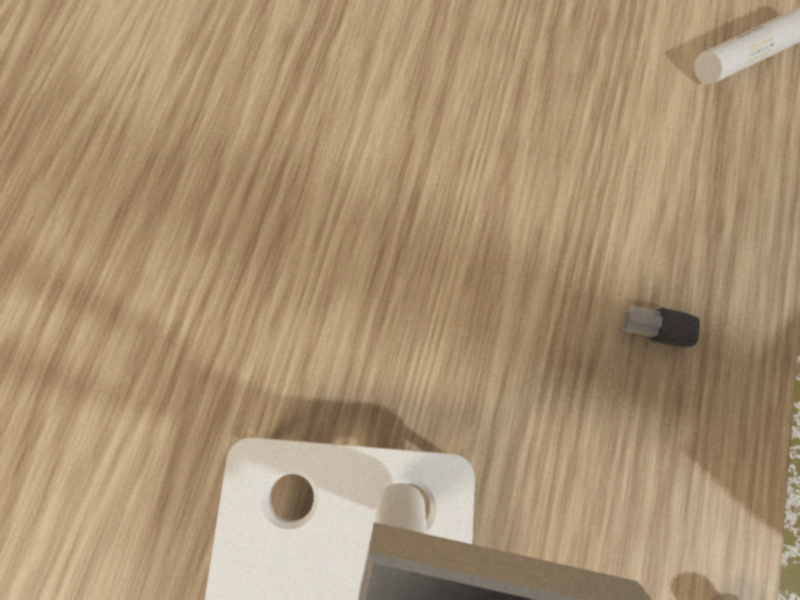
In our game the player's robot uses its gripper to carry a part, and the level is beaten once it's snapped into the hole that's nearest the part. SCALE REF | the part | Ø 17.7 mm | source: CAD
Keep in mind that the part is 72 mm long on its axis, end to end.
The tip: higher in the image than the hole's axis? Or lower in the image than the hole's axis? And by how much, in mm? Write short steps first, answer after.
Tip at [400, 505], hole at [408, 508]
Gap along the axis ≈ 10.2 mm
Pushed straight in, it lands at [400, 500]
Its miss has a component of 7.9 px up in the image
Scale that way ≈ 2.73 px/mm
Offset = 7.9 / 2.73 = 2.9 mm
Answer: 2.9 mm higher

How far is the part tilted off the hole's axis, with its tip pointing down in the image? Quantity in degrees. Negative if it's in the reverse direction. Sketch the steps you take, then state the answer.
Tip at [400, 505]
10 mm back along its center line: [400, 517]
If it were straight, that would be at [401, 510]
The difference has a component of 7.4 px down in the image
At about 3.05 px/mm, that's 7.4 / 3.05 = 2.4 mm
Its rear end leans asin(2.4 / 10) = 14° that way, so its tip points up in the image
Answer: -14

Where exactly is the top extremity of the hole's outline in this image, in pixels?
[408, 484]

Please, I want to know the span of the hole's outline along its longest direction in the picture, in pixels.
50

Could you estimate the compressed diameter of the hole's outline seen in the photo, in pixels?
46

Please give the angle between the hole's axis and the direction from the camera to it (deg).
10

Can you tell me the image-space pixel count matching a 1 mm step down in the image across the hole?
2.7

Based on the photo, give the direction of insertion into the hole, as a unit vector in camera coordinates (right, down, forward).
[-0.02, 0.23, 0.97]
